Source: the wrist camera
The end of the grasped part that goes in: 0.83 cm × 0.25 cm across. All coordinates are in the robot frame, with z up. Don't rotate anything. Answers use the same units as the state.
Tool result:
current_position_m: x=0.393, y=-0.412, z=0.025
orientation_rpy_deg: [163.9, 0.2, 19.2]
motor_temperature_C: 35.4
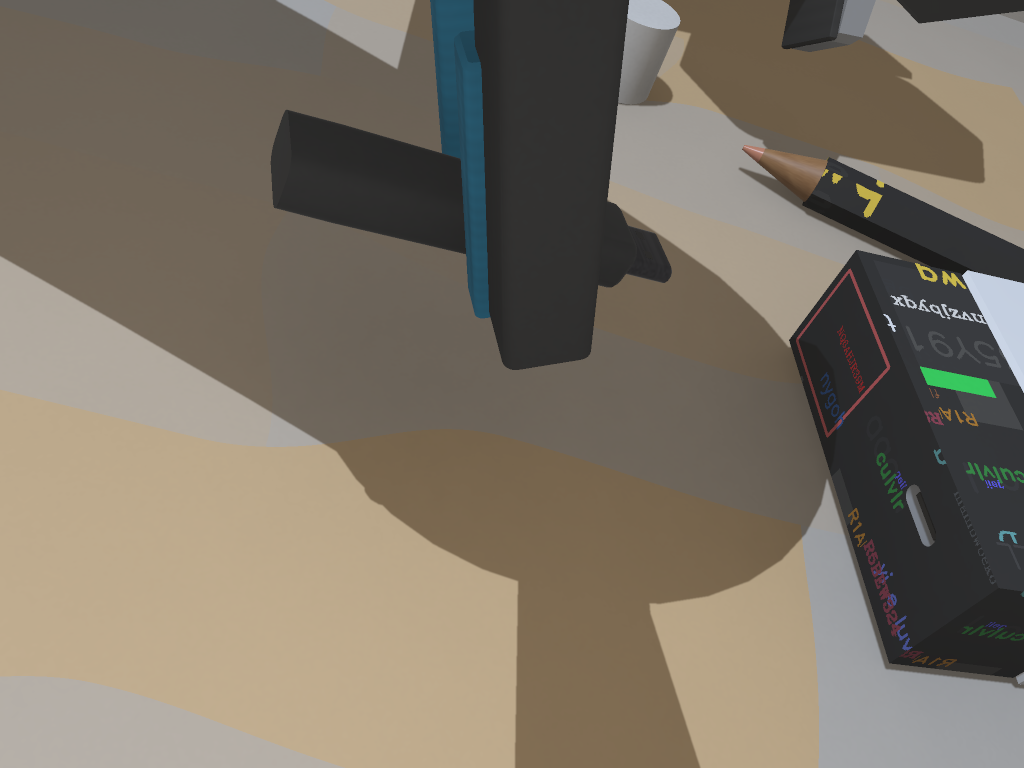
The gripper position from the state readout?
x=0.393, y=-0.412, z=0.025
